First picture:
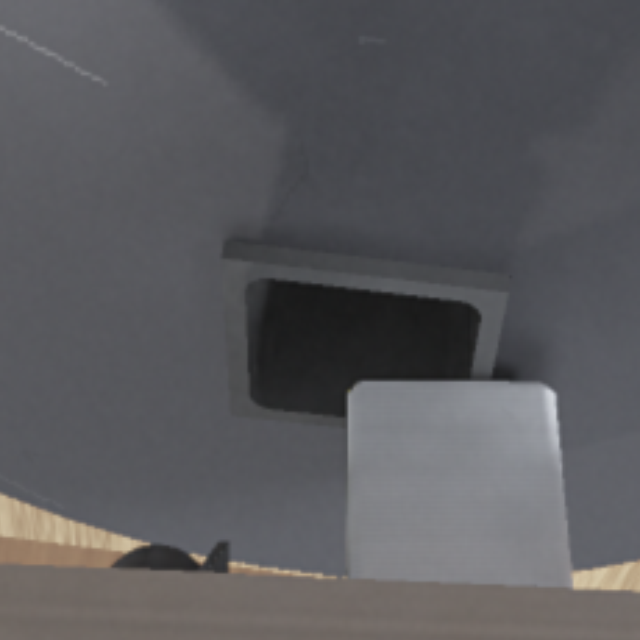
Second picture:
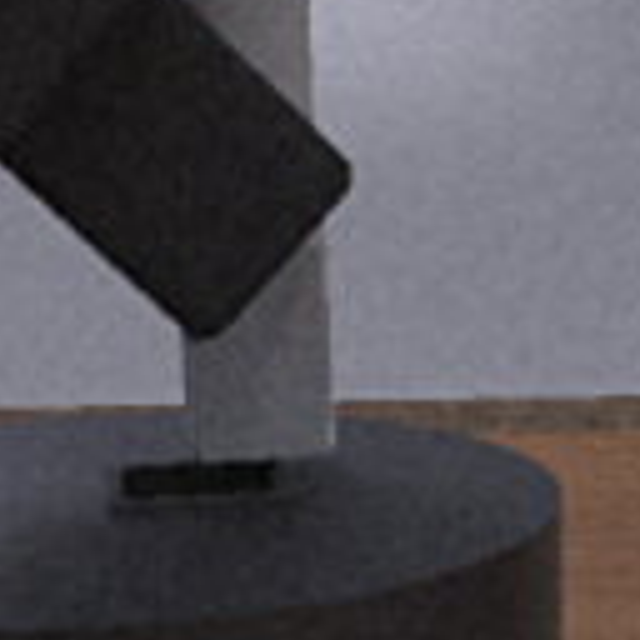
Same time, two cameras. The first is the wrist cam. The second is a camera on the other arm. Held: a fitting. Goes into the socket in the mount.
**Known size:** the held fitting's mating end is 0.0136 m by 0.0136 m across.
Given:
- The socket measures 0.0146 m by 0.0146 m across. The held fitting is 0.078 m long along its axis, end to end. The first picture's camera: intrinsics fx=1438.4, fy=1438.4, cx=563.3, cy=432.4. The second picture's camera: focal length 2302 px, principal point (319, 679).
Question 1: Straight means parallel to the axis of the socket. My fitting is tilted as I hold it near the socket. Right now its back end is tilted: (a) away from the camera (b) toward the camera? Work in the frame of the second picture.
a

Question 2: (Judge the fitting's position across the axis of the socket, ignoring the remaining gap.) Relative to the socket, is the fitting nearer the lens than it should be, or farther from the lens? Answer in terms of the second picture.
Farther

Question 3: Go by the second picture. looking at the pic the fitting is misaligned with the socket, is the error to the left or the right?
to the right
